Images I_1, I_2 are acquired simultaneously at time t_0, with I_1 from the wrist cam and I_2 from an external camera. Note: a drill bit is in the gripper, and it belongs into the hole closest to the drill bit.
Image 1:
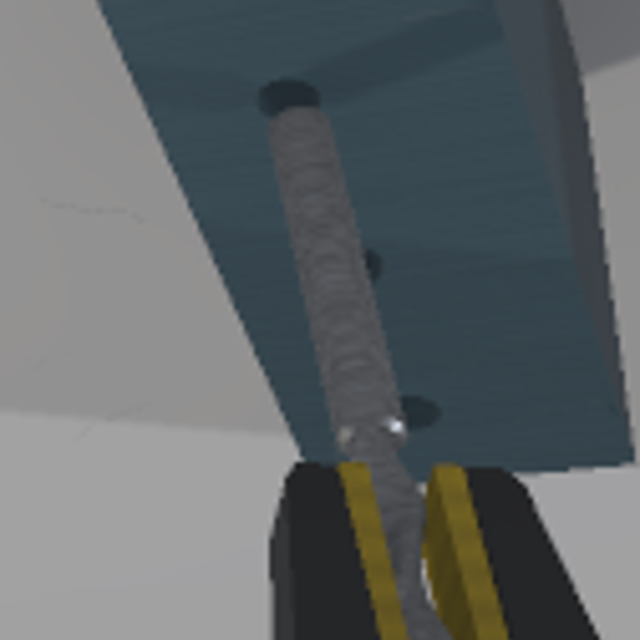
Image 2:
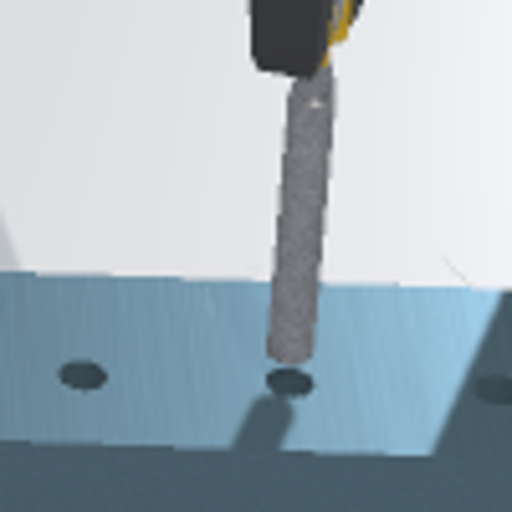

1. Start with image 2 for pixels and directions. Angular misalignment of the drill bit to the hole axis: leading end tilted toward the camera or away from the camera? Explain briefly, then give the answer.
Leading end at [289, 356]
20 mm back along its center line: [306, 155]
If it were straight, that would be at [315, 174]
The difference has a component of 20.1 px away from the camera
At about 6.7 px/mm, that's 20.1 / 6.7 = 3.0 mm
Its tail end leans asin(3.0 / 20) = 9° that way, so its leading end points toward the camera
Answer: Toward
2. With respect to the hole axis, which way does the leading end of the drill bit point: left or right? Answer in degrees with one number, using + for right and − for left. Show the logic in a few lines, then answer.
Leading end at [289, 356]
20 mm back along its center line: [306, 155]
If it were straight, that would be at [315, 174]
The difference has a component of 10.9 px left
At about 11.67 px/mm, that's 10.9 / 11.67 = 0.9 mm
Its tail end leans asin(0.9 / 20) = 3° that way, so its leading end points right
Answer: 3
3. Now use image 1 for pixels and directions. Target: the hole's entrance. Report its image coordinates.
[288, 100]
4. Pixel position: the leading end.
[297, 124]
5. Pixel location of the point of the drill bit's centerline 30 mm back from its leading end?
[386, 498]
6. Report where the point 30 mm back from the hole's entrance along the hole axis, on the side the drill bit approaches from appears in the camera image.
[296, 483]
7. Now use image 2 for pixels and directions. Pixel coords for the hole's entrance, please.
[289, 382]
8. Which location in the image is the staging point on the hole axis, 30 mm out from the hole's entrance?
[328, 108]
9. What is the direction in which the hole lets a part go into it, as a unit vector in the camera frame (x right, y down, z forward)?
[-0.02, 0.82, 0.58]
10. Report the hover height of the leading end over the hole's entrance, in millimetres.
2.4 mm
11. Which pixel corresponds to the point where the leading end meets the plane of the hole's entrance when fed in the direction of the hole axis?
[286, 378]
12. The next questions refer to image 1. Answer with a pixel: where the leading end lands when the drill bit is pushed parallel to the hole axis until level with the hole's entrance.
[297, 96]
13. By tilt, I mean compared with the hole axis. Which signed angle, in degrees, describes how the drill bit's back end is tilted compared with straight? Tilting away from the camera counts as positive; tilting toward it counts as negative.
-3°
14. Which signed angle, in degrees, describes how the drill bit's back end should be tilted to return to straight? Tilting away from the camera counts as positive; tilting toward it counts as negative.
+3°
